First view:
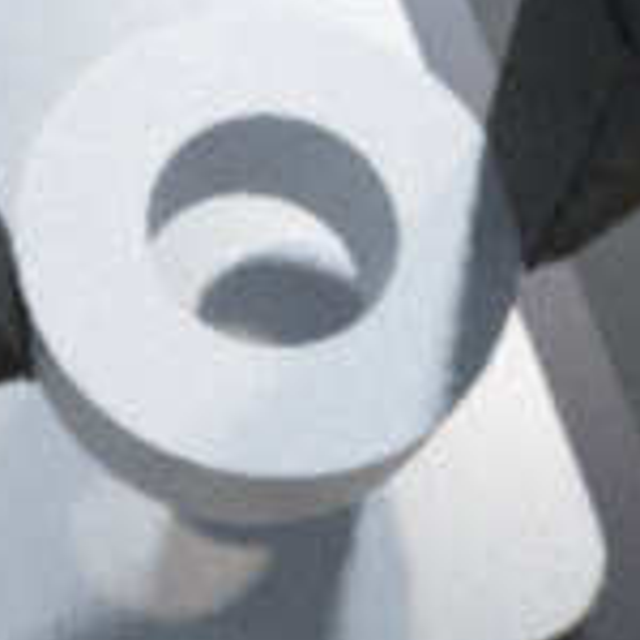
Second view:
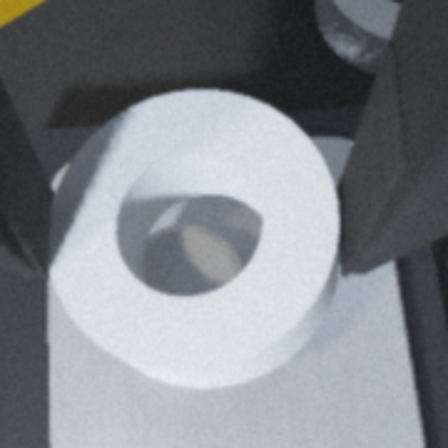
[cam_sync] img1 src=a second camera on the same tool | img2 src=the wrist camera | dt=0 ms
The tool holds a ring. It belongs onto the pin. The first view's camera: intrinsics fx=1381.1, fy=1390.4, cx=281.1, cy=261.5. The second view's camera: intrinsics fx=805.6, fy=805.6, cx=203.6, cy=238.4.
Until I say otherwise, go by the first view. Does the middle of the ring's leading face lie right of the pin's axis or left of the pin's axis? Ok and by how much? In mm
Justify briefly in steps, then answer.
Bottom at (250, 299), pin at (295, 321)
Gap along the axis ≈ 12.1 mm
Pushed straight on, it lands at (253, 333)
Its miss has a component of 42.1 px left
Scale that way ≈ 8.82 px/mm
Offset = 42.1 / 8.82 = 4.8 mm
Answer: left, 4.8 mm
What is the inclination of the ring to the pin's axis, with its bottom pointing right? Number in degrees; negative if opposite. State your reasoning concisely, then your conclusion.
Bottom at (250, 299)
10 mm back along its center line: (262, 261)
If it were straight, that would be at (246, 267)
The difference has a component of 16.3 px right
At about 10.17 px/mm, that's 16.3 / 10.17 = 1.6 mm
Its top leans asin(1.6 / 10) = 9° that way, so its bottom points left
Answer: -9
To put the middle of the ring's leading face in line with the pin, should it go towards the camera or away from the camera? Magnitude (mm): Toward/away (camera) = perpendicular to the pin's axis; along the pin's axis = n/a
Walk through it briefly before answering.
The first view: bottom at (250, 299), pin at (295, 321)
The second view: bottom at (208, 256), pin at (183, 277)
Let g be the gap along the axis, d the offset away from the first view's camera, and s the offset to the right in the first view
s ≈ -4.8 mm
In the first view it looks 2.3 mm out along the axis: 0.3 g + 0.95 d + 0.05 s = 2.3
In the second view it looks 3.3 mm out along the axis: 0.29 g - 0.92 d + 0.27 s = 3.3
Solving: g = 12.2 mm, d = -1.2 mm
Answer: away, 1.2 mm
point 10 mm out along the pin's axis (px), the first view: (294, 293)
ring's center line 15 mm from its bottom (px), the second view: (192, 230)
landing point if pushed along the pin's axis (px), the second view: (208, 275)
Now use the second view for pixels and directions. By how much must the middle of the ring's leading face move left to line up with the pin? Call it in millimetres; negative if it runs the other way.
4.9
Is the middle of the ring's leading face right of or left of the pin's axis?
right
